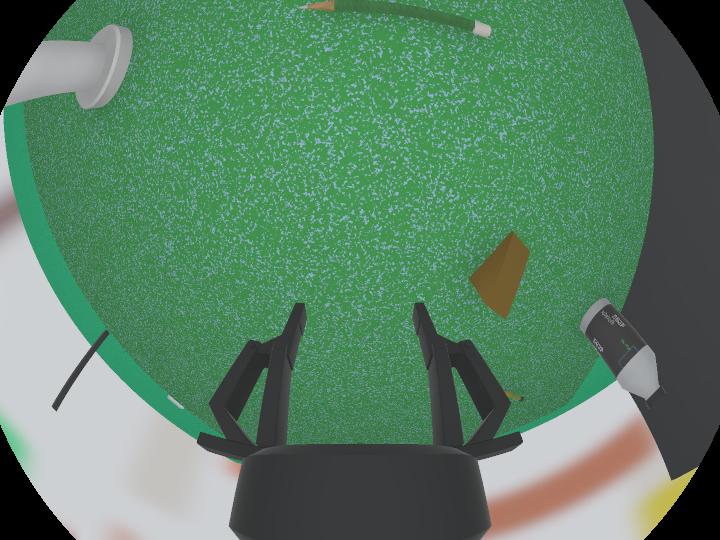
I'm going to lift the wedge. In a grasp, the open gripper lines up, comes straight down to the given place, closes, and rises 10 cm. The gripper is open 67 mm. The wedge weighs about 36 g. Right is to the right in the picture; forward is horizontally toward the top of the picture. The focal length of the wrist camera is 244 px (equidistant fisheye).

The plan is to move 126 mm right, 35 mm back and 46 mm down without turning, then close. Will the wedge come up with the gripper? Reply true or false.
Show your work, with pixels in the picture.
Open fingertips: (461, 304) and (519, 301)
Their height above the table: 12 mm
Way in: clear.
The fingers overlap it by 26 mm from their tips.
They only catch its edge, so the first finger pushes it aside.
Answer: false

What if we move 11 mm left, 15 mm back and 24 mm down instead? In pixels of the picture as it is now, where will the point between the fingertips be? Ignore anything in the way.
(344, 305)

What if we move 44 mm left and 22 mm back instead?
(295, 334)

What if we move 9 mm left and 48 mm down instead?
(347, 271)

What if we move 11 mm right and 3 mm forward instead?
(378, 307)

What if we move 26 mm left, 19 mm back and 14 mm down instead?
(323, 318)

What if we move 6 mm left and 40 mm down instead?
(352, 276)

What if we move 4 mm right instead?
(366, 311)

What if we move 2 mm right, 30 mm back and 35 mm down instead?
(361, 311)
